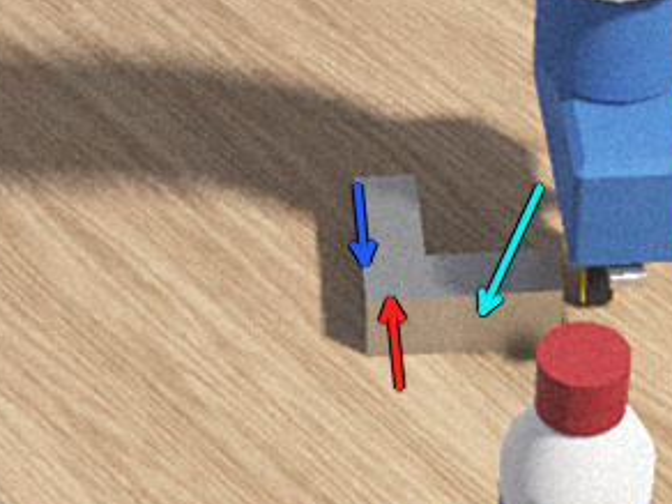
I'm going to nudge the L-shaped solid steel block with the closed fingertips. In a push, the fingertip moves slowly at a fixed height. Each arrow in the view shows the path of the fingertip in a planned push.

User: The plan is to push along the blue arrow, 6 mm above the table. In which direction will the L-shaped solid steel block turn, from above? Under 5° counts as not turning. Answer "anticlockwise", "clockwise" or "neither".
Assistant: anticlockwise
